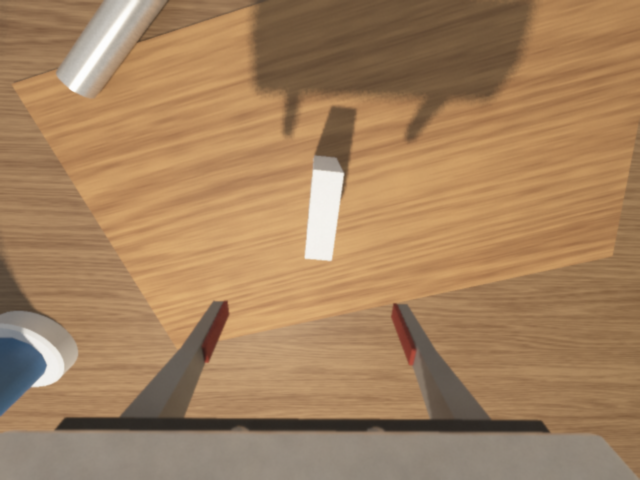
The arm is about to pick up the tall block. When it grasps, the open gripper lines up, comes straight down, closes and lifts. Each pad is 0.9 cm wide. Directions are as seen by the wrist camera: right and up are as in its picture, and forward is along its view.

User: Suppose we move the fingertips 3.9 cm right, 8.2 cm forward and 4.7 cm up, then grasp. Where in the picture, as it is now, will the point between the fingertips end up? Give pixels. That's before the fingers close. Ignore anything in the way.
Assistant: [364, 221]

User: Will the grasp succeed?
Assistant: No

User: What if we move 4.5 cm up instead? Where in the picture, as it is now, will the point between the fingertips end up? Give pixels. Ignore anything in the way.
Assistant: [311, 215]

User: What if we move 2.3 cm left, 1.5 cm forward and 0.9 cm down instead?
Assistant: [268, 317]

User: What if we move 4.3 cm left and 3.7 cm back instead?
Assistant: [185, 333]

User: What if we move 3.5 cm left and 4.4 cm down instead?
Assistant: [239, 398]
